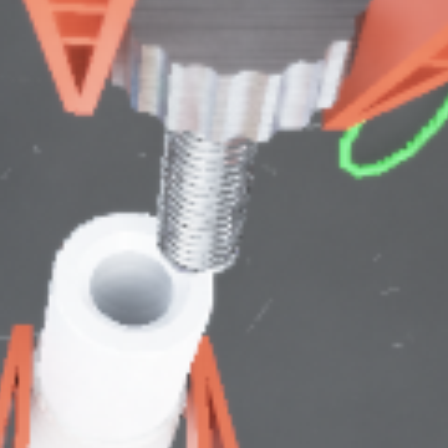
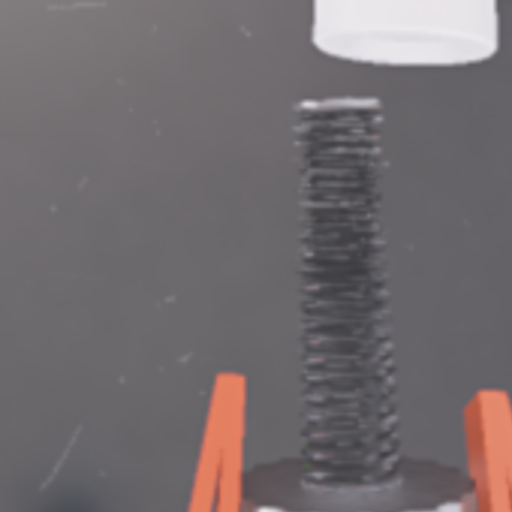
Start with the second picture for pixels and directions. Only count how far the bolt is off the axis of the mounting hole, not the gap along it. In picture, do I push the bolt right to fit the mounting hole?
Yes
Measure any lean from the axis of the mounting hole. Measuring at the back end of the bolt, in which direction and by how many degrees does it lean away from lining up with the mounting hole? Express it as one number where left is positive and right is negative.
-4.3°
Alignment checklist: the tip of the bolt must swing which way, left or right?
right
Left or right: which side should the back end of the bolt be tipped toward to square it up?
Left
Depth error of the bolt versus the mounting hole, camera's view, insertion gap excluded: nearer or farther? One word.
farther
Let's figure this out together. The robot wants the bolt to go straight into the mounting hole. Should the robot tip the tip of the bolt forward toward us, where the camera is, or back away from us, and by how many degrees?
Back away from us, 3.0 degrees.
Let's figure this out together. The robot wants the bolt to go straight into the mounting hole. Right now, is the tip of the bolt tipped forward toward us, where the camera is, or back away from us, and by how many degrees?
Forward toward us, 3.0 degrees.
